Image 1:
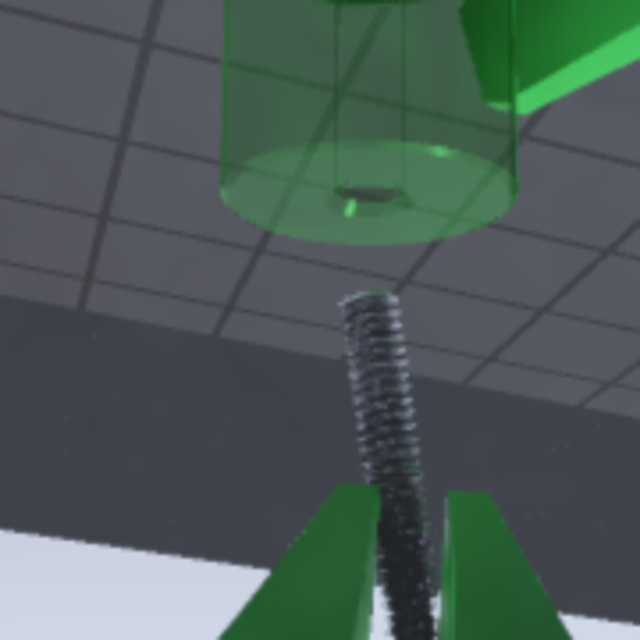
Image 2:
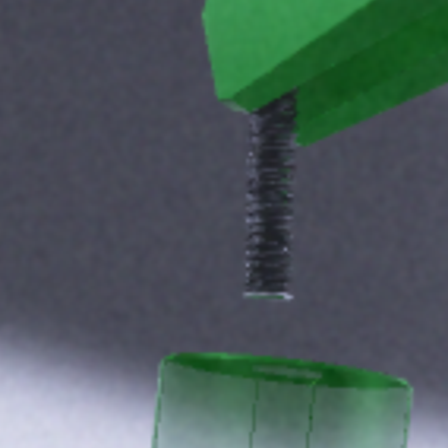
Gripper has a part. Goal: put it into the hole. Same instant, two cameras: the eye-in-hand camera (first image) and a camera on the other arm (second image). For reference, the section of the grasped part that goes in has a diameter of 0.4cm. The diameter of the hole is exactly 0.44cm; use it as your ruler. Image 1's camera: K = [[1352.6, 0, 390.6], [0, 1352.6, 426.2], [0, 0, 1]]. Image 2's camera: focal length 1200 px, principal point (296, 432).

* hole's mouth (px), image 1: (369, 201)
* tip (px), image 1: (368, 298)
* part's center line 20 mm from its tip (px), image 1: (409, 597)
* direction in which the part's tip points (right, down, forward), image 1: [-0.13, -0.97, 0.18]
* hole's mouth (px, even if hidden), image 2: (287, 371)
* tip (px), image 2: (267, 298)
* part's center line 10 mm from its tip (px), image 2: (271, 168)
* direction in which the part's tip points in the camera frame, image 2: [-0.04, 1.00, 0.06]
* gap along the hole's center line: 5.7 mm
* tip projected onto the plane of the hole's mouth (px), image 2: (259, 371)
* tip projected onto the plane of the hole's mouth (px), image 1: (368, 215)
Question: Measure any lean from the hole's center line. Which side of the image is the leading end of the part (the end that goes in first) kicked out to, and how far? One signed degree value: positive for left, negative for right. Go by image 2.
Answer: -4.2°
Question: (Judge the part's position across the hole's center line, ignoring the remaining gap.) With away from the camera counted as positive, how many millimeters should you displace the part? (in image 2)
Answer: -1.8 mm
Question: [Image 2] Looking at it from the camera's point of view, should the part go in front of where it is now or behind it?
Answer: front
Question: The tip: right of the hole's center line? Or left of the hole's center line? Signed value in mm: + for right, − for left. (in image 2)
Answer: -2.1
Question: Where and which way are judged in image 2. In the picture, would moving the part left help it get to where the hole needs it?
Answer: No
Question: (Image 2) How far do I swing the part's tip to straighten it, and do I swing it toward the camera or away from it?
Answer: 6.5°, toward the camera
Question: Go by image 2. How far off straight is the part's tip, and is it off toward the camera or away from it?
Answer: 6.5°, away from the camera
